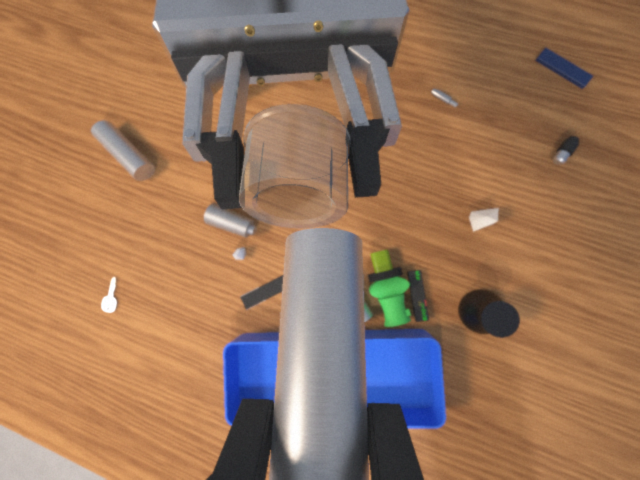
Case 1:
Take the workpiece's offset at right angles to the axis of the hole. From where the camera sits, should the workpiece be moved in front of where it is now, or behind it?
behind

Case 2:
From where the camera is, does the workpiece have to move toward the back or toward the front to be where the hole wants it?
back

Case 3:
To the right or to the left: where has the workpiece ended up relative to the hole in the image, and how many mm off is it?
To the right, 12.9 mm

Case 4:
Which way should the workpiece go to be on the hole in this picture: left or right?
left
